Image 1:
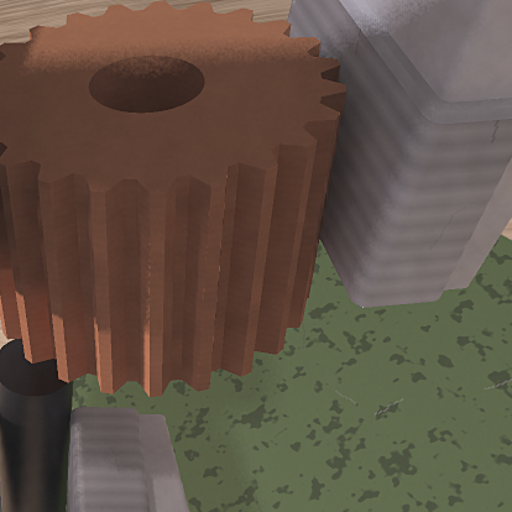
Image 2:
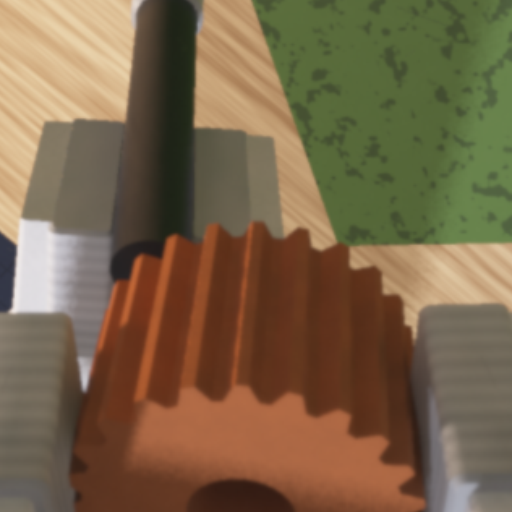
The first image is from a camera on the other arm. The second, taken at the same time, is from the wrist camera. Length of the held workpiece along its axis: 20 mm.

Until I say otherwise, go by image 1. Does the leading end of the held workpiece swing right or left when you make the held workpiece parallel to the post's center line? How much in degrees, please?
Left, 6°

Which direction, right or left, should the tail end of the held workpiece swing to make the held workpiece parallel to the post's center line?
Right

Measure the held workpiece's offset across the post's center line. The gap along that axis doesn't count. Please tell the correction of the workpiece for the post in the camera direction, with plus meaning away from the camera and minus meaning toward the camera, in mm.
-2.3 mm

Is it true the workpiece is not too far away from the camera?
No

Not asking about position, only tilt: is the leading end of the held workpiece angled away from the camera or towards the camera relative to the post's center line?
Towards

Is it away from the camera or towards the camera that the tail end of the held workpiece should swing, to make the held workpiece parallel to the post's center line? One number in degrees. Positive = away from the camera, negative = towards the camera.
-3
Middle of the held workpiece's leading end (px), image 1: (146, 280)
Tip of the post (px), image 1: (34, 364)
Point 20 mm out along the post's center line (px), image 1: (34, 208)
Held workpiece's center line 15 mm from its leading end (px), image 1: (146, 136)
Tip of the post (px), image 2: (149, 270)
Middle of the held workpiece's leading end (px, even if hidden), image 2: (256, 345)
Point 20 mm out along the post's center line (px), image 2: (138, 429)
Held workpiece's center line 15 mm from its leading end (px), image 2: (245, 469)
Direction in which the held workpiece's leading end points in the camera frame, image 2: [0.11, -0.61, 0.78]
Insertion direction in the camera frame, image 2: [0.02, -0.67, 0.74]
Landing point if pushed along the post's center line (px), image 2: (253, 267)
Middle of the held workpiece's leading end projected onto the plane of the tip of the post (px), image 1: (135, 354)

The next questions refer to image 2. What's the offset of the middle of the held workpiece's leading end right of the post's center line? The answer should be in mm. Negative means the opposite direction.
10.3
